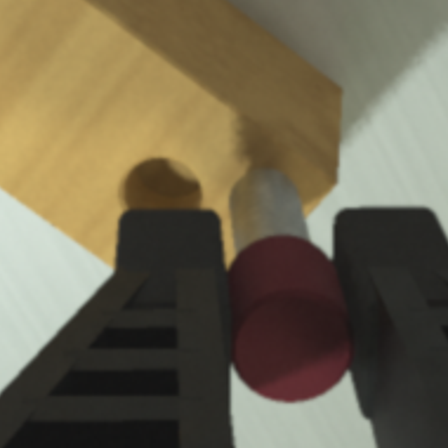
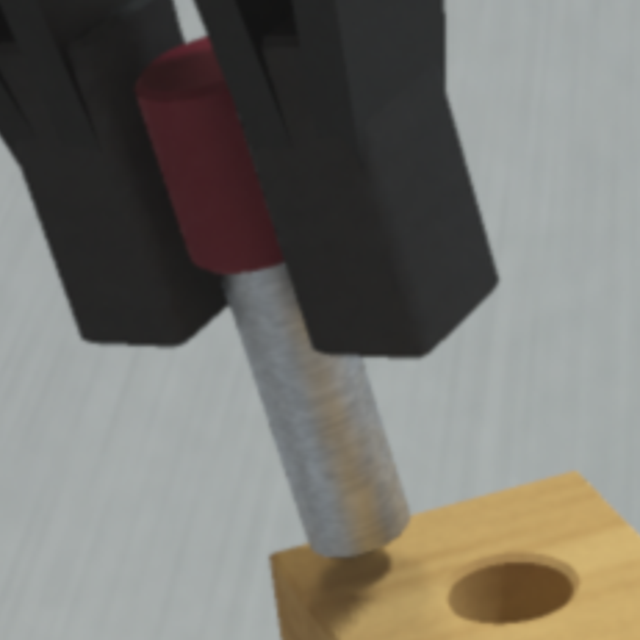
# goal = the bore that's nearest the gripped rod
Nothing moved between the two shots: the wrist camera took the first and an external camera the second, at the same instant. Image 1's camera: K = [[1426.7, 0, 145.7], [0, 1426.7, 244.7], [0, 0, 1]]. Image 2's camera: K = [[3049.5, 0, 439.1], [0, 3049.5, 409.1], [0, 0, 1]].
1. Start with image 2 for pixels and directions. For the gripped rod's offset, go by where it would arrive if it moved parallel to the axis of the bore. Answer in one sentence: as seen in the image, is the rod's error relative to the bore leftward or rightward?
Its error is leftward.
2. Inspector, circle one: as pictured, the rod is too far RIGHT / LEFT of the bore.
Left
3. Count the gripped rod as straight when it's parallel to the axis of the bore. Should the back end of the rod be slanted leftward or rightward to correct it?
It should be slanted rightward.
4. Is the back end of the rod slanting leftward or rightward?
It slants leftward.
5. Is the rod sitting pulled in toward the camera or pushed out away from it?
Pushed out away from the camera, 5.3 mm.
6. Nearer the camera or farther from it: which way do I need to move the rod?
Nearer the camera.
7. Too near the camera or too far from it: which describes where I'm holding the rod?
Too far from it.
